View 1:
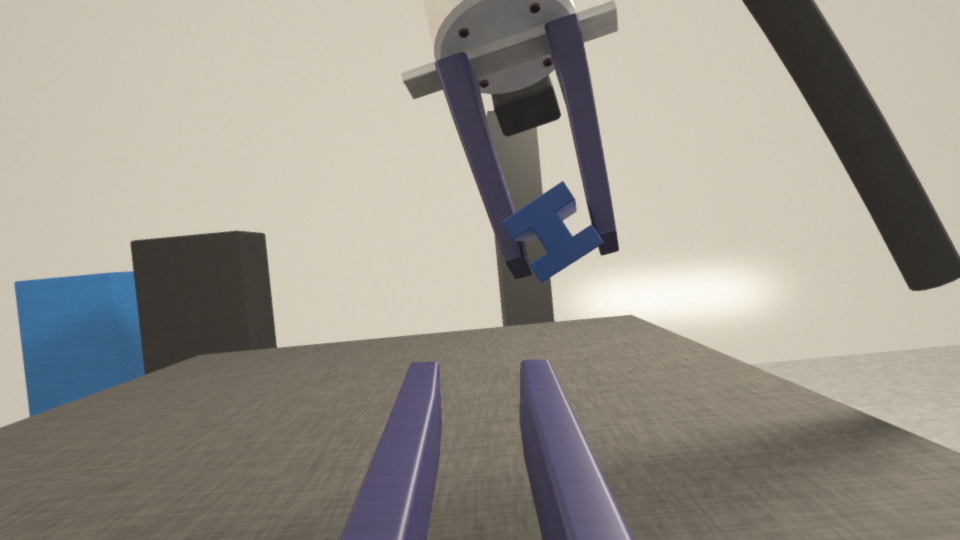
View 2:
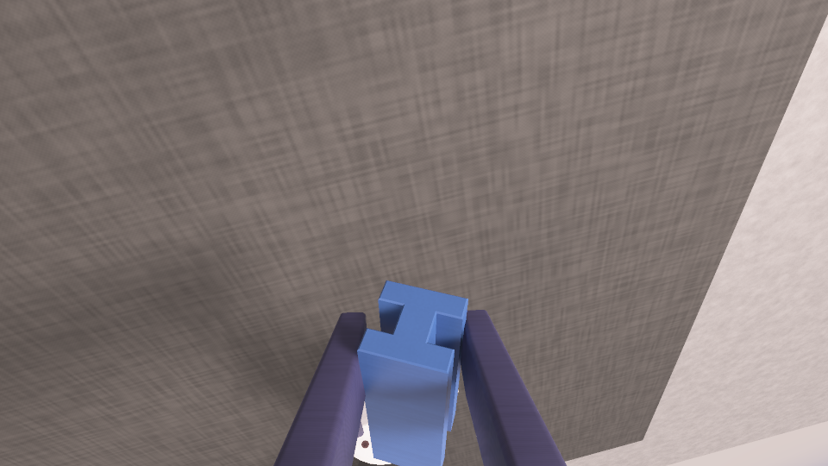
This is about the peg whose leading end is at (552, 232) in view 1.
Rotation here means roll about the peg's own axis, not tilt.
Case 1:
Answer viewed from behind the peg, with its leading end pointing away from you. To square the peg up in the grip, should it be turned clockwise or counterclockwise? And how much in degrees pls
Counterclockwise, 17°

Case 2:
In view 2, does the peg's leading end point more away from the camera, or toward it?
Away

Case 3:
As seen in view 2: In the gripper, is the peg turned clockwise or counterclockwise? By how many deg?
Clockwise, 17°
